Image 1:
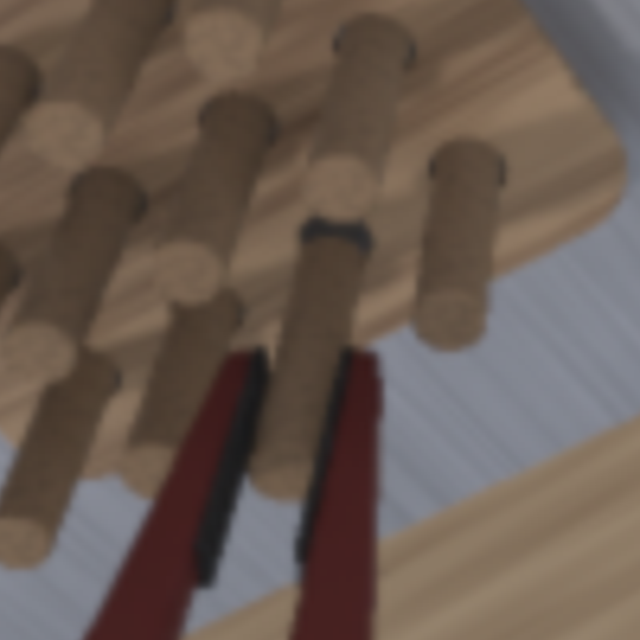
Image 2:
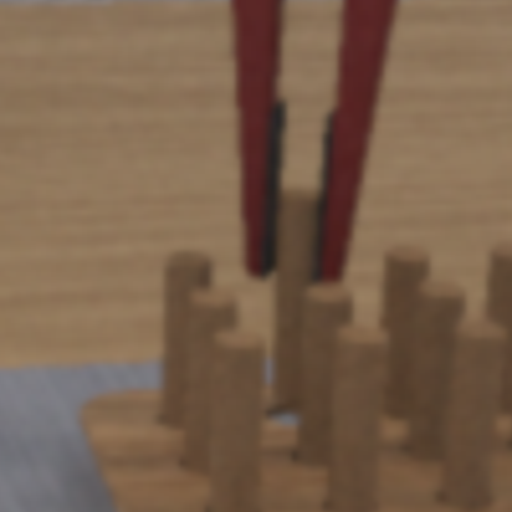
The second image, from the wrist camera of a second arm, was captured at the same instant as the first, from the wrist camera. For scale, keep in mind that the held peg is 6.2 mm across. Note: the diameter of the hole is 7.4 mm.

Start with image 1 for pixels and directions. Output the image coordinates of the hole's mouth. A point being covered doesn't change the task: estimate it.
[334, 241]
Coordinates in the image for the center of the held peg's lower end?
[331, 261]
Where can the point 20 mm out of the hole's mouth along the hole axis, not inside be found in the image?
[303, 376]
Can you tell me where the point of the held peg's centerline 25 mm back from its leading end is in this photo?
[293, 439]
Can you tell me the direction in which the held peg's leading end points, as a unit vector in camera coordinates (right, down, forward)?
[-0.03, -0.46, 0.89]
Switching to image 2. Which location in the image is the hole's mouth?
[291, 414]
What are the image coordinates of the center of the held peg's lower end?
[292, 396]
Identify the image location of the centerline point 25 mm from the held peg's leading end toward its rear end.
[300, 222]
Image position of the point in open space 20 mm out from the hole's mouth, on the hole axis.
[298, 277]
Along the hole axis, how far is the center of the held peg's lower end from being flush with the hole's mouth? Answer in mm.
2.6 mm
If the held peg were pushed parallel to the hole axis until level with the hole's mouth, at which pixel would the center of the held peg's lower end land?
[291, 413]
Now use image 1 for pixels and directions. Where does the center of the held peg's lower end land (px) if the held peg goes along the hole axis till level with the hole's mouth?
[335, 245]
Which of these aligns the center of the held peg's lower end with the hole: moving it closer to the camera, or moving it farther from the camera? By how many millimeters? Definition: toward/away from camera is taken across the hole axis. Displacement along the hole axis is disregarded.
closer, 0.4 mm
